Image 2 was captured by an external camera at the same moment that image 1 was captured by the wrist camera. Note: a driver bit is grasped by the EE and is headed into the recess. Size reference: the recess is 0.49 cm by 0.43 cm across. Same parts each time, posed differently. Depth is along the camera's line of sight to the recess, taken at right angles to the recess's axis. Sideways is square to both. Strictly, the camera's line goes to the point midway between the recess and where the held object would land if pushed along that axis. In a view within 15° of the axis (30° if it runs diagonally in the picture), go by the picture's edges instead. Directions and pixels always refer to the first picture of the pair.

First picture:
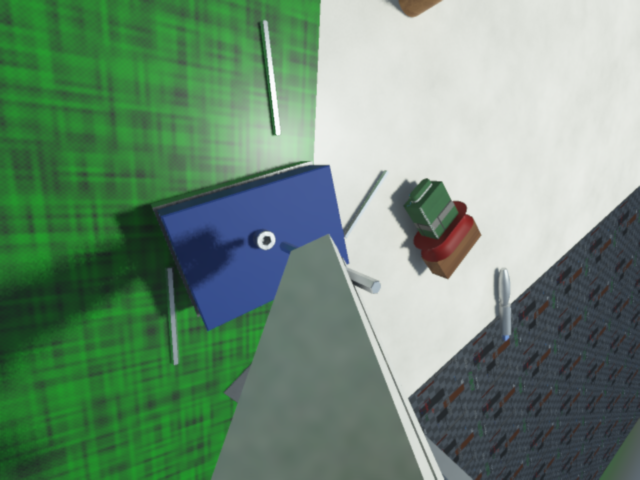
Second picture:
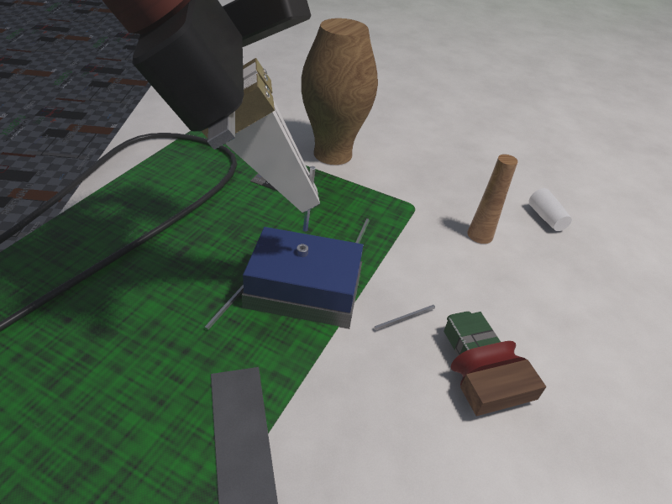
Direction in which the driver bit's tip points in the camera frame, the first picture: [-0.54, -0.19, 0.82]

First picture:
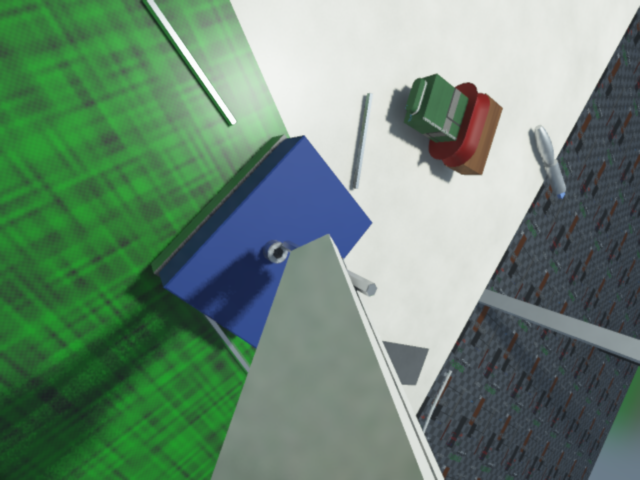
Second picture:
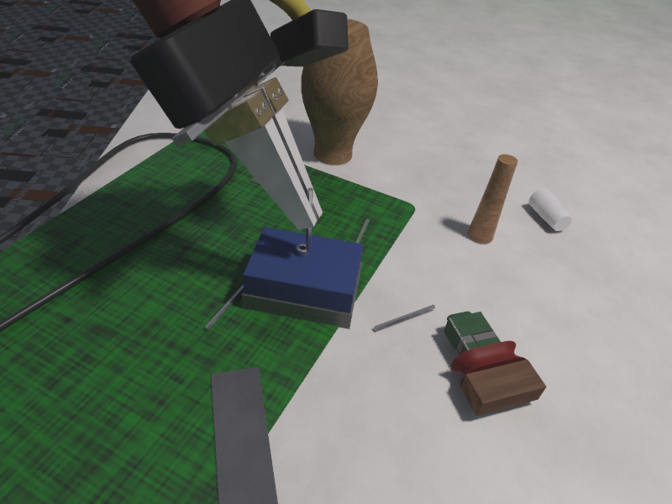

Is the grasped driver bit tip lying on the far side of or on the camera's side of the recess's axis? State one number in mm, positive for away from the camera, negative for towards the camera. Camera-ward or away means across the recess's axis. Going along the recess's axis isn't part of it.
1

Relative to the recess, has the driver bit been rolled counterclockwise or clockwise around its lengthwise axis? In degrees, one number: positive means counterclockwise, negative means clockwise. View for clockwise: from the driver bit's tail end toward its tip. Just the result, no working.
-10.8
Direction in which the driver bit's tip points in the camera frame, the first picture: [-0.50, -0.21, 0.84]
